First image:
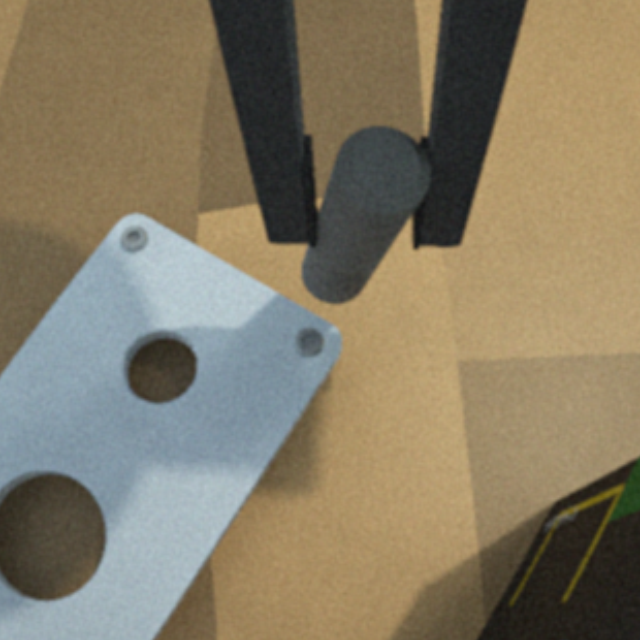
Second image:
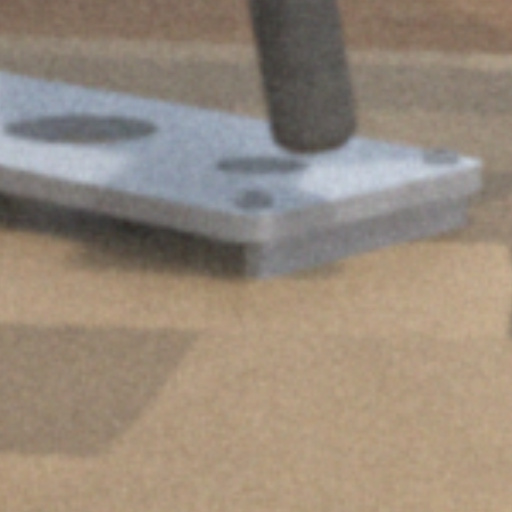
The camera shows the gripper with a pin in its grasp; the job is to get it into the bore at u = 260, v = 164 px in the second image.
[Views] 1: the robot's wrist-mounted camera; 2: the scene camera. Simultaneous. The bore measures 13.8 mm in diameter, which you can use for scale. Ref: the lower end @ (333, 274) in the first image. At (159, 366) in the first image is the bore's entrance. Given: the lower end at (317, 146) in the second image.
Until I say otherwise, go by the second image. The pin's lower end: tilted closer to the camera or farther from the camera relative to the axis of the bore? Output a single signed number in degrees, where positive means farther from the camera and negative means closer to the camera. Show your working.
If it were straight, the pin would be seen about 79° from end-on
It's seen about 74° from end-on
Its upper end leans 79 - 74 = 5° closer to the camera, so its lower end points farther from the camera
So: 5
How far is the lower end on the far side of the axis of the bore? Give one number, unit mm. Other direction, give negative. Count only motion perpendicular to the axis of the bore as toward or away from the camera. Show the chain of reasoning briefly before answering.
The second image: lower end at (317, 146), bore at (260, 164)
The first image: lower end at (333, 274), bore at (159, 366)
Let g be the gap along the axis, d the offset away from the second image's camera, and s the offset to the right in the second image
s ≈ 7.8 mm
In the second image it looks 2.4 mm out along the axis: 0.98 g + 0.21 d = 2.4
In the first image it looks 33.8 mm across the axis (right is positive): -0.93 d + 0.37 s = 33.8
Solving: g = 9.6 mm, d = -33.2 mm
So: -33.2
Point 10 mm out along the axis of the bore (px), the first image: (149, 347)
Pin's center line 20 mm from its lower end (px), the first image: (350, 237)
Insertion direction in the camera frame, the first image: [-0.04, 0.40, 0.91]
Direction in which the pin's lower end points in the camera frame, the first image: [-0.14, 0.25, 0.96]
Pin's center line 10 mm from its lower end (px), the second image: (305, 74)
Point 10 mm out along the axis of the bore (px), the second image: (260, 96)
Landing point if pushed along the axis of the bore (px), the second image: (316, 215)
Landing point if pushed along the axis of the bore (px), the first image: (331, 296)
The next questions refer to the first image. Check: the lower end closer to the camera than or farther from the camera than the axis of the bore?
Farther
